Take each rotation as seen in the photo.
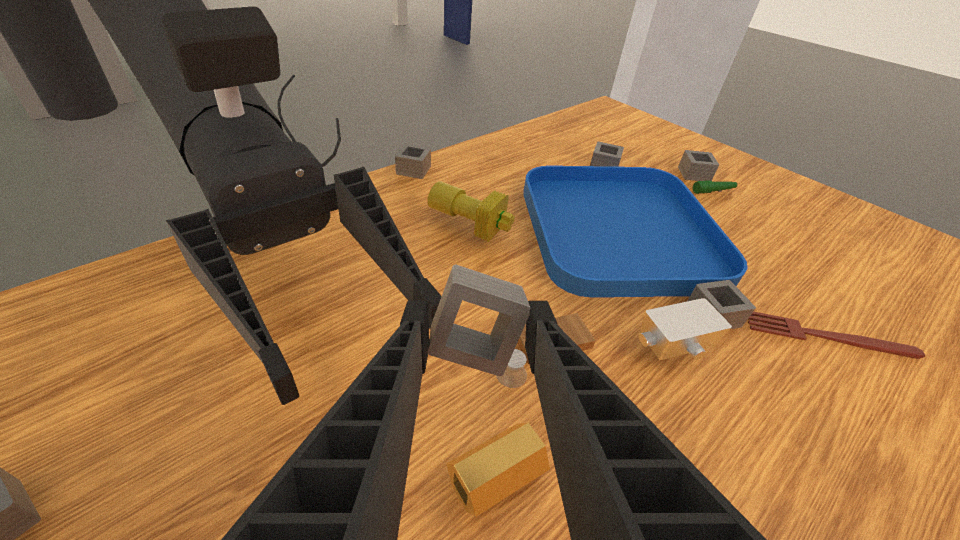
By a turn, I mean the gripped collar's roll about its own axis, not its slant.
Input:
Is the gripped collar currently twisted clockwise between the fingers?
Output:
Yes

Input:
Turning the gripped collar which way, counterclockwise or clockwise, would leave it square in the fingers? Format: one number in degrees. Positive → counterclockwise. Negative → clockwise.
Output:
20
